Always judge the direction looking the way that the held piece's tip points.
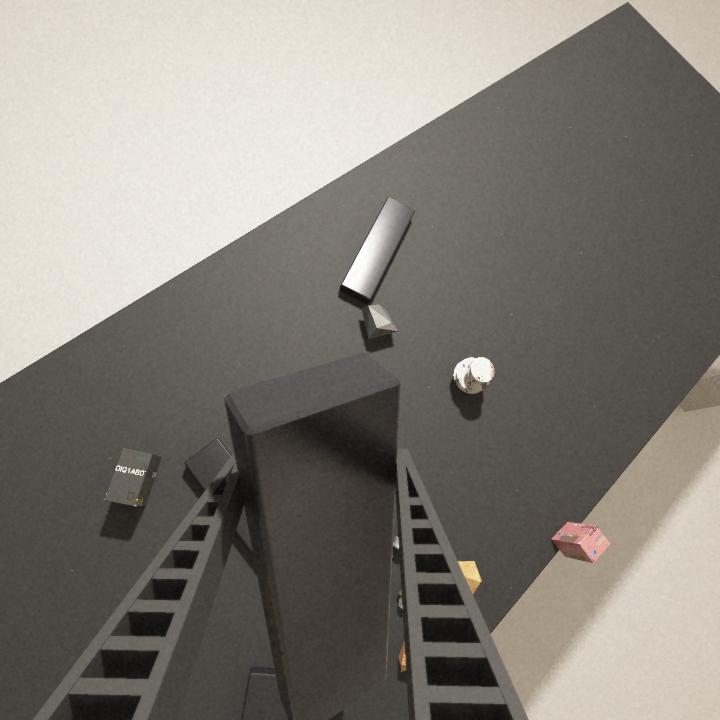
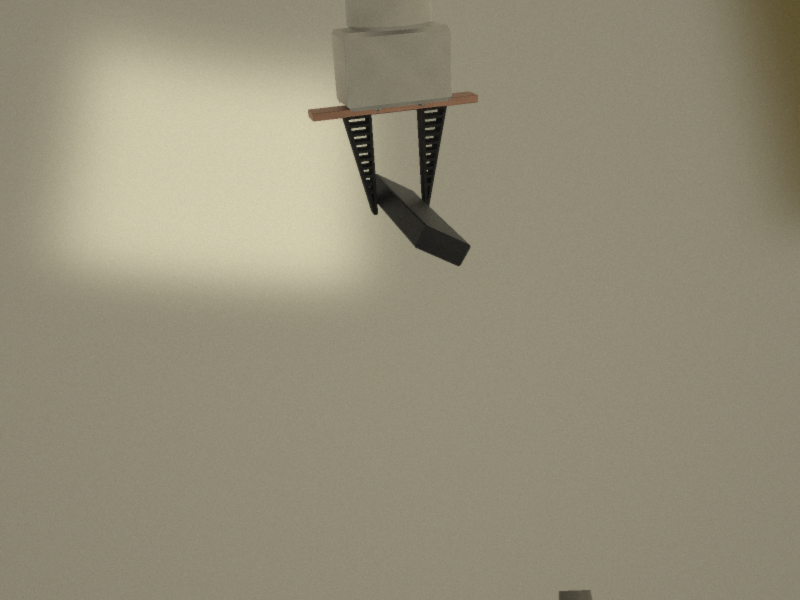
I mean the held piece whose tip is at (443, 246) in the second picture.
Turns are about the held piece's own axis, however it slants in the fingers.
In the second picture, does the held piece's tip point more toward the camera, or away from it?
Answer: Toward

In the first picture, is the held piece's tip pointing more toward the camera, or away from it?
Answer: Away

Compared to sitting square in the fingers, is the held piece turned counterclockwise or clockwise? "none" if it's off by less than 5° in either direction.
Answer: Counterclockwise
